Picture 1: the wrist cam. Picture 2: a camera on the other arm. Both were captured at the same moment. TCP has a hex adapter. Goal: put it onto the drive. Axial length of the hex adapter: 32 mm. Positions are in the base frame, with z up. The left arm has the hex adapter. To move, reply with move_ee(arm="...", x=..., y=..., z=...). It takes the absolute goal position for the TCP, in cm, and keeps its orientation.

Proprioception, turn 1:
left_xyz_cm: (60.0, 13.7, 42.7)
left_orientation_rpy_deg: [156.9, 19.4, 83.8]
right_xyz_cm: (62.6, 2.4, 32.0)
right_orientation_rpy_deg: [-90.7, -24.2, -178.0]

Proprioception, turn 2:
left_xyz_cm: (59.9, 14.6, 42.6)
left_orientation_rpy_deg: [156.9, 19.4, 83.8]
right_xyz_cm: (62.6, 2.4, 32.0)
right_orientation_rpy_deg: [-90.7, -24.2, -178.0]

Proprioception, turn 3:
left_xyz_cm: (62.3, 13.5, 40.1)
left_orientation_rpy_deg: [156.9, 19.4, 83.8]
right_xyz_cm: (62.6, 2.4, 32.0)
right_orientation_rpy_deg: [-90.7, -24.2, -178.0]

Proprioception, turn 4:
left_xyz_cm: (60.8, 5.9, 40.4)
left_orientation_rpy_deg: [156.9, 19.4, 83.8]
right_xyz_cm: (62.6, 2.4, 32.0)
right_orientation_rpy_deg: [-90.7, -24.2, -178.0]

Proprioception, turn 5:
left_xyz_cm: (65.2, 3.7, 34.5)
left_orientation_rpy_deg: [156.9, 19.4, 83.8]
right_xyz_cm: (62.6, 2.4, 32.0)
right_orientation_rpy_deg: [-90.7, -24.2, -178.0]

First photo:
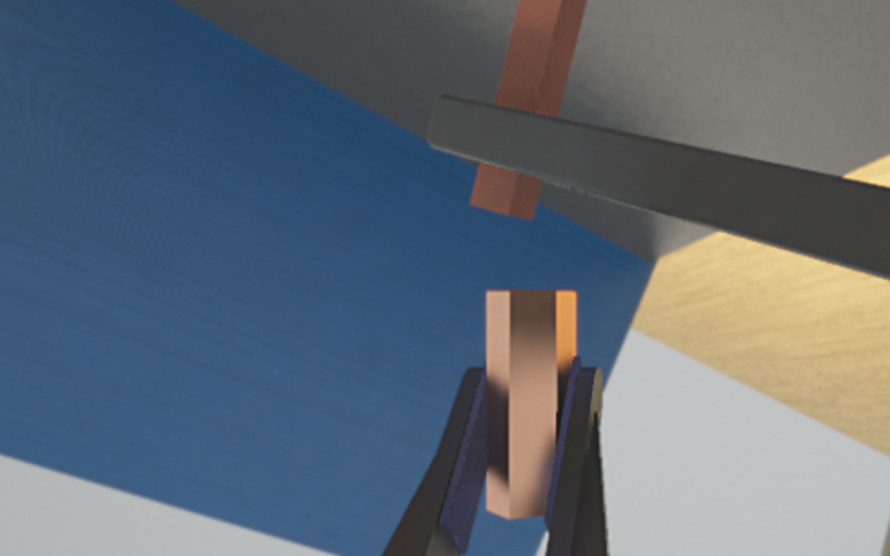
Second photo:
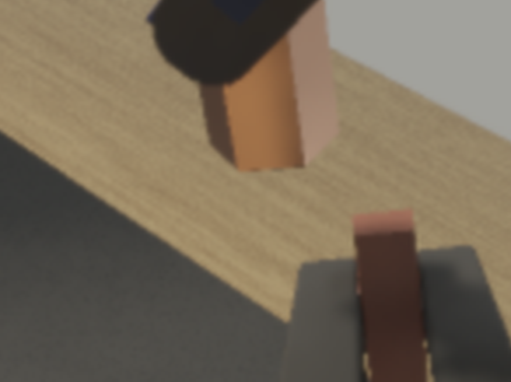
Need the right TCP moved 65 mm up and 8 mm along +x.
move_ee(arm="right", x=63.4, y=2.4, z=38.5)
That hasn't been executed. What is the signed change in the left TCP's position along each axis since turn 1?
(5.2, -10.0, -8.2)
